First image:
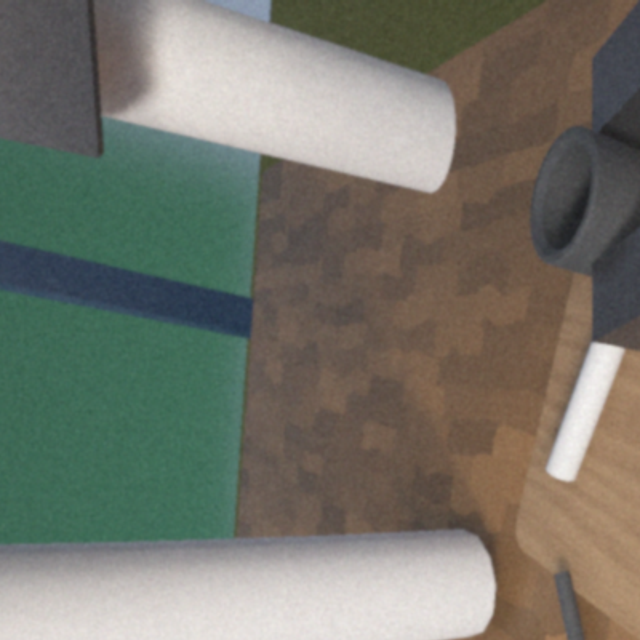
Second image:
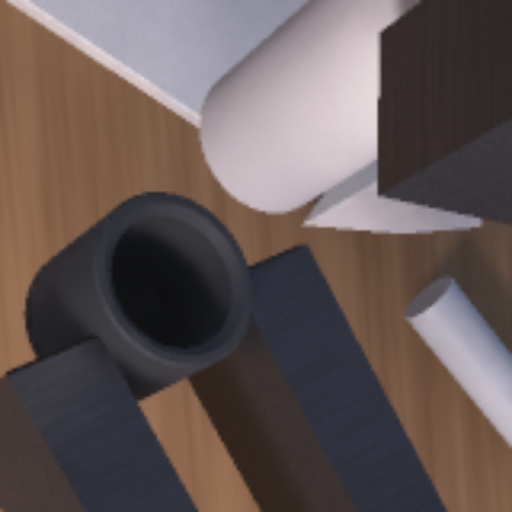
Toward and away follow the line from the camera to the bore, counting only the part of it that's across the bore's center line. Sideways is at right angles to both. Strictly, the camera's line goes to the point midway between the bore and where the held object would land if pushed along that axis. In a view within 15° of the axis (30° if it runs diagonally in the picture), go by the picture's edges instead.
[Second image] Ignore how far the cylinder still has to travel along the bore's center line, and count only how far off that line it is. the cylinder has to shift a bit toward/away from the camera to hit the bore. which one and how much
toward, 8.6 mm
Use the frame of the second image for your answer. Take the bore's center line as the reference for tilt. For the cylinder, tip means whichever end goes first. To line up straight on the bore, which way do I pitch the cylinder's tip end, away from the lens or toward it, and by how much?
Toward the lens, 5.4°
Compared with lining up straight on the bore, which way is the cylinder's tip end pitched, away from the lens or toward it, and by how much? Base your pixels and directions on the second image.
Away from the lens, 5.4°
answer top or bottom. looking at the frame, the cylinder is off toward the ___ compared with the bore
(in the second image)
top
